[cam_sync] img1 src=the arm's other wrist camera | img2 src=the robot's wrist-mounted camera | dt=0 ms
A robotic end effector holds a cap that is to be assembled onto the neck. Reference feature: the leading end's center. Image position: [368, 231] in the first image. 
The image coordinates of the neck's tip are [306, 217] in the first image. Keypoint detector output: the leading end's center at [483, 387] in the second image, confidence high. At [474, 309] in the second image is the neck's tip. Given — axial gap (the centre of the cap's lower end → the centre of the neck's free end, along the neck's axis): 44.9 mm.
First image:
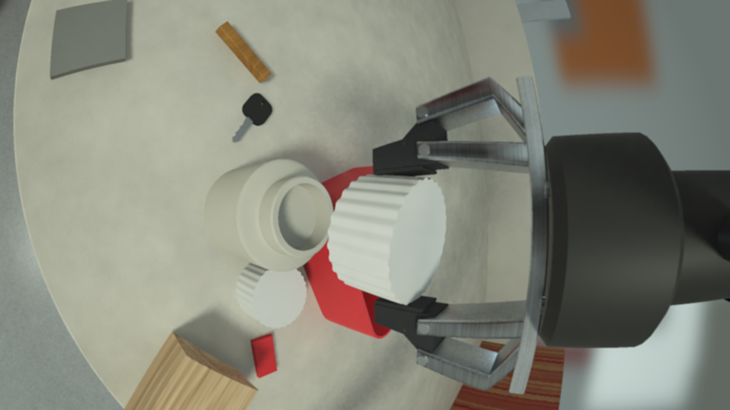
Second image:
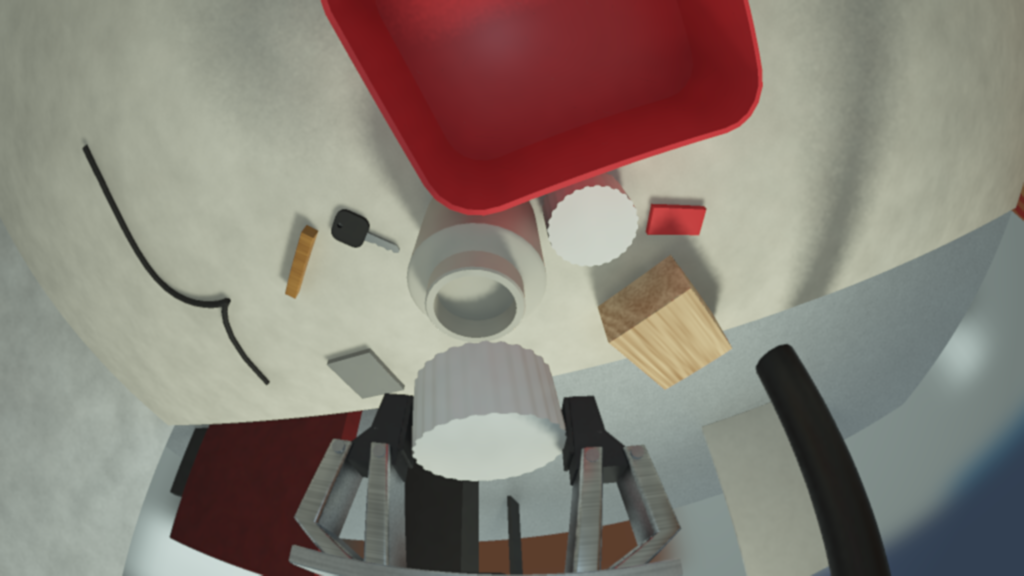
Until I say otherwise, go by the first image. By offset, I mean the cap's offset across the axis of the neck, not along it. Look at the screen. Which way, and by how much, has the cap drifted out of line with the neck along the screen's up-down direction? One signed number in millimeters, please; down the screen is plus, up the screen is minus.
+5 mm
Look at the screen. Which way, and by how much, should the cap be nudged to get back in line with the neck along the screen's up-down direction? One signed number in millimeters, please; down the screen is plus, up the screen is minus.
-5 mm
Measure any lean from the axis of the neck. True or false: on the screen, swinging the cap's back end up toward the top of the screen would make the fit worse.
False
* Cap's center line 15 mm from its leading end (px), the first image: [395, 237]
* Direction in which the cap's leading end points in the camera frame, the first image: [-0.79, -0.11, 0.60]
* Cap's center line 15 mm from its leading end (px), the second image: [487, 420]
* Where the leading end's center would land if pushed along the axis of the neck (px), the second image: [485, 309]
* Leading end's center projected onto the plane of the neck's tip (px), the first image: [305, 225]
